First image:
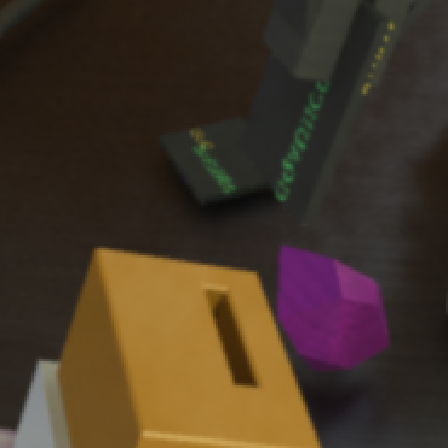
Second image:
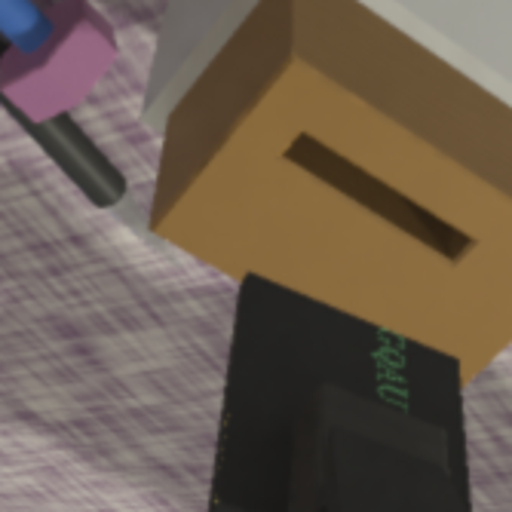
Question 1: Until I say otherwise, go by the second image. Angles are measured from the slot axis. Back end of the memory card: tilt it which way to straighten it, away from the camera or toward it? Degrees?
Away from the camera, 2.4°
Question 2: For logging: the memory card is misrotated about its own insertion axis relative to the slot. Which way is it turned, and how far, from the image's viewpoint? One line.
counterclockwise 10.3 degrees
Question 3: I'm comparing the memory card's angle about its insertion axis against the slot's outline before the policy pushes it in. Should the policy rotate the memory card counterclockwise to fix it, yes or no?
No.
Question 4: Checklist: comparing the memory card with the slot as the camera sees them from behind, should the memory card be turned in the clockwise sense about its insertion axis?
Yes
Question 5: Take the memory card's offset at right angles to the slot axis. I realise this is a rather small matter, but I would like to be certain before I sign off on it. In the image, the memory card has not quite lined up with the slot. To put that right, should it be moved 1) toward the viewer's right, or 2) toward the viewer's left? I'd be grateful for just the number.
1
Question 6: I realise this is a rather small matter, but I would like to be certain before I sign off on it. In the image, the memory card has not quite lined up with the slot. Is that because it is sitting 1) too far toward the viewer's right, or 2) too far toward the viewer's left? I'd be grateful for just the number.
2
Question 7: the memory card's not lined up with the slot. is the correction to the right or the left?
to the right
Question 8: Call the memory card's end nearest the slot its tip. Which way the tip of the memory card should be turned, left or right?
It should be turned to the left.
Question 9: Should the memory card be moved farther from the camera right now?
Yes
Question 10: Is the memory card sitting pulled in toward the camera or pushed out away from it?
Pulled in toward the camera, 3 mm.
